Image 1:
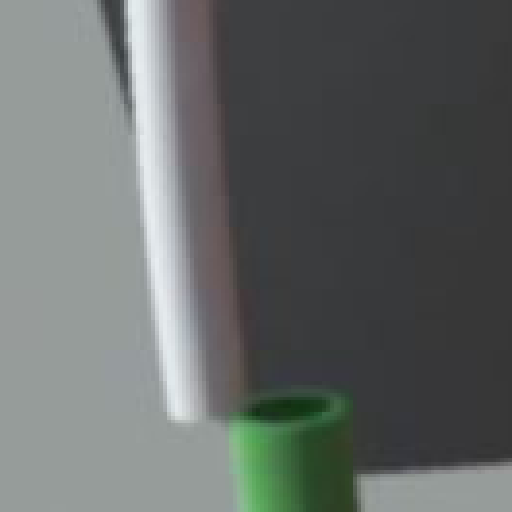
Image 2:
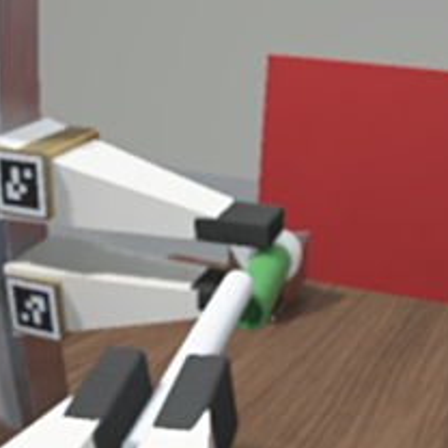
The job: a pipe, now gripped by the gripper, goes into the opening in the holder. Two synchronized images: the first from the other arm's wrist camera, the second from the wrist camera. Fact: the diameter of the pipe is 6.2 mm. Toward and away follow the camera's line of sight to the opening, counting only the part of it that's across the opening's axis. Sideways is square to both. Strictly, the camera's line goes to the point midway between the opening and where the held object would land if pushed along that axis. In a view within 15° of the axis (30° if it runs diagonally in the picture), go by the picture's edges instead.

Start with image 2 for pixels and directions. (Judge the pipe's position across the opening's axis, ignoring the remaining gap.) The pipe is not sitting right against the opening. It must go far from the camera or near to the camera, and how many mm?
Far from the camera, by 4.8 mm.
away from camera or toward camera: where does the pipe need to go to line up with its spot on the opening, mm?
away from camera, 4.8 mm
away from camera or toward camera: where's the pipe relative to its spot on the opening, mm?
toward camera, 4.8 mm
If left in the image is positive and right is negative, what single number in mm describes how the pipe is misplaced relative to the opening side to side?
+3.9 mm
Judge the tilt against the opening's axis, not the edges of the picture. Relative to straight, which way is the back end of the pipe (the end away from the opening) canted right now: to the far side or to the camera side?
Camera side
